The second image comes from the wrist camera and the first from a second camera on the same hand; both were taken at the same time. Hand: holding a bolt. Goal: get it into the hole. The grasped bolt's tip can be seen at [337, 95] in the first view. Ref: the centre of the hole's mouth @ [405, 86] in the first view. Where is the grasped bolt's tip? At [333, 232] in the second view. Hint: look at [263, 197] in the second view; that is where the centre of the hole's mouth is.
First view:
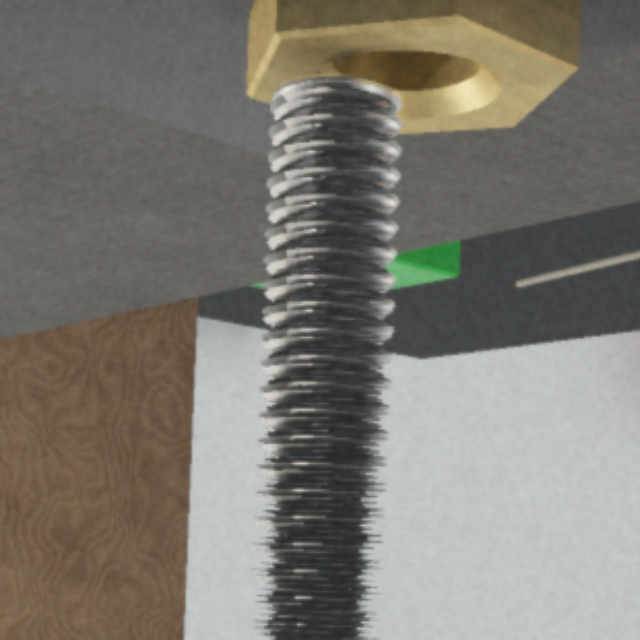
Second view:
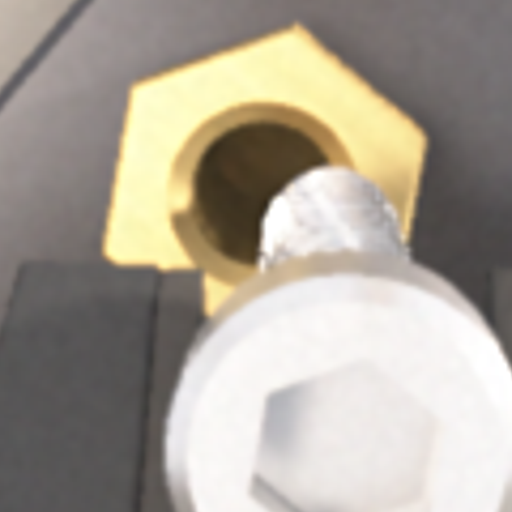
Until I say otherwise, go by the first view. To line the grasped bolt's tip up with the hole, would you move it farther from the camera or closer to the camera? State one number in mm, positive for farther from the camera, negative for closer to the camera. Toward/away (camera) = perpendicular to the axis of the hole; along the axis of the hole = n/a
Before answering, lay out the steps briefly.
Tip at [337, 95], hole at [405, 86]
Gap along the axis ≈ 1.7 mm
Pushed straight in, it lands at [337, 71]
Its miss has a component of 12.7 px closer to the camera
Scale that way ≈ 4.76 px/mm
Offset = 12.7 / 4.76 = 2.7 mm
So: 2.7
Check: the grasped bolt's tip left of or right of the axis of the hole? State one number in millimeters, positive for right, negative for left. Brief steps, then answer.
Tip at [337, 95], hole at [405, 86]
Gap along the axis ≈ 1.7 mm
Pushed straight in, it lands at [337, 71]
Its miss has a component of 68.5 px left
Scale that way ≈ 13.33 px/mm
Offset = 68.5 / 13.33 = 5.1 mm
So: -5.1
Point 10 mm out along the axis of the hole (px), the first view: [400, 217]
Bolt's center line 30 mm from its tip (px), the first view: [320, 499]
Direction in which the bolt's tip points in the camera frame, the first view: [0.04, -1.00, 0.01]
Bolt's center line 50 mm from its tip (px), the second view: [342, 378]
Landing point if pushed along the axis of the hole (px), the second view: [333, 228]
